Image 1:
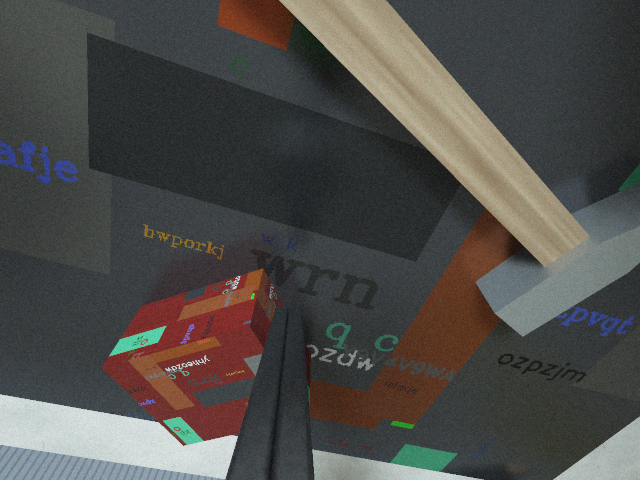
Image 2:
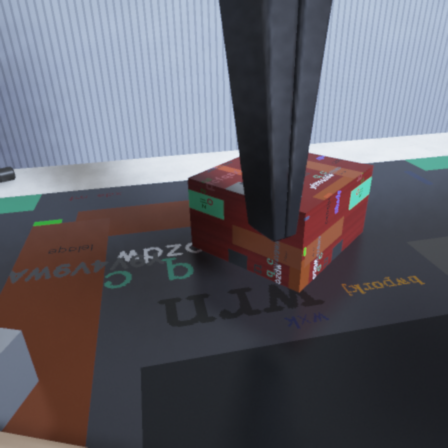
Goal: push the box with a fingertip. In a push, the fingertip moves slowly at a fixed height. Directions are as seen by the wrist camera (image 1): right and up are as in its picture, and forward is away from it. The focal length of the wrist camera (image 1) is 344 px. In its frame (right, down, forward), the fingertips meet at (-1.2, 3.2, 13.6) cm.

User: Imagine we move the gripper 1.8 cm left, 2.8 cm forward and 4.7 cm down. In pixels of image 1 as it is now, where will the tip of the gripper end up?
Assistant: (256, 405)

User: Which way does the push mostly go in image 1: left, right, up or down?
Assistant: down

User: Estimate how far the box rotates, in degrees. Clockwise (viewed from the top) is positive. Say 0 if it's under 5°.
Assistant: 24

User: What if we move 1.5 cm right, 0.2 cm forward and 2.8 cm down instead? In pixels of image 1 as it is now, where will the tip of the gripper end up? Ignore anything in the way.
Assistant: (327, 388)

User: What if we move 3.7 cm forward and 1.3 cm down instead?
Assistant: (296, 328)

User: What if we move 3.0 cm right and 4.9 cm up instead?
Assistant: (365, 197)

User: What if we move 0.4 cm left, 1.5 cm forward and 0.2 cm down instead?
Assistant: (284, 318)

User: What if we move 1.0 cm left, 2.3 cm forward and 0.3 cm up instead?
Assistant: (271, 303)

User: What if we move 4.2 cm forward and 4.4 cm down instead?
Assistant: (296, 386)

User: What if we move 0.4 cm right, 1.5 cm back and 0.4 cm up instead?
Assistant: (296, 320)
